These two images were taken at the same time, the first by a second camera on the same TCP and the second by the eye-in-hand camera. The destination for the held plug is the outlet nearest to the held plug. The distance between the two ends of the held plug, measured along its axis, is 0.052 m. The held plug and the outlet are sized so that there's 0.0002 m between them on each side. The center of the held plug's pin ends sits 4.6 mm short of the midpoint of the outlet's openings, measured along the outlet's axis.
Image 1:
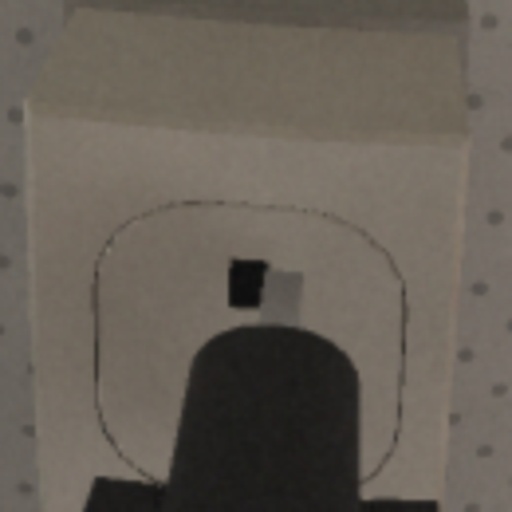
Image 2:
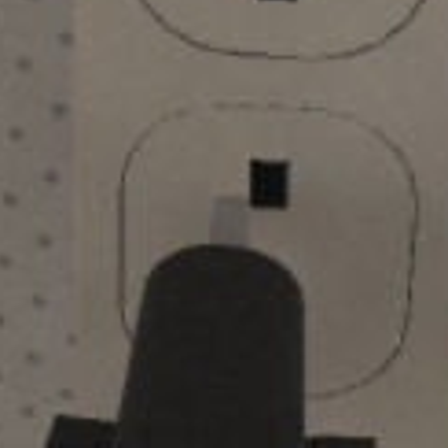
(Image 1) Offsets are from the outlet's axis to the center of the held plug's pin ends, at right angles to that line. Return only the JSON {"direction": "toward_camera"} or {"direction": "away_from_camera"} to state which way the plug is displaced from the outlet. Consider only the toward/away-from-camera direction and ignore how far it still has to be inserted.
{"direction": "toward_camera"}
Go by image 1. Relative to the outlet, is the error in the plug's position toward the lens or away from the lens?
Toward the lens
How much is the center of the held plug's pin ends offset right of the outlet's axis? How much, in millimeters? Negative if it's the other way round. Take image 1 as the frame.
3.8
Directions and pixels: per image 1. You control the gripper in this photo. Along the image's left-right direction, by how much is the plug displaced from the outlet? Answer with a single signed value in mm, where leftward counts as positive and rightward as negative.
-3.8 mm
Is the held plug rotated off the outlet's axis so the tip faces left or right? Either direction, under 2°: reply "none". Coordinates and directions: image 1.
none
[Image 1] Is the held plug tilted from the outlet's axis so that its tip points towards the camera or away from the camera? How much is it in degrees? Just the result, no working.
0.0°
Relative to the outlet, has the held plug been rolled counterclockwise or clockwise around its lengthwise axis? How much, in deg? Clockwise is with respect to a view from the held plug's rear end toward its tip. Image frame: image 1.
0.0°
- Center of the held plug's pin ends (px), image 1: (281, 372)
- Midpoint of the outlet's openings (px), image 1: (248, 362)
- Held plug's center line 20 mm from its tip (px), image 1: (271, 478)
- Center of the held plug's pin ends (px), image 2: (230, 293)
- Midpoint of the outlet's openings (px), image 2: (265, 261)
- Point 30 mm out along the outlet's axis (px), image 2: (257, 409)
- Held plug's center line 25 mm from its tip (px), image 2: (218, 420)
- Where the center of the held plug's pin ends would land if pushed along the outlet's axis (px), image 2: (232, 273)
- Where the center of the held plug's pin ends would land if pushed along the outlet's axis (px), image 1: (283, 350)
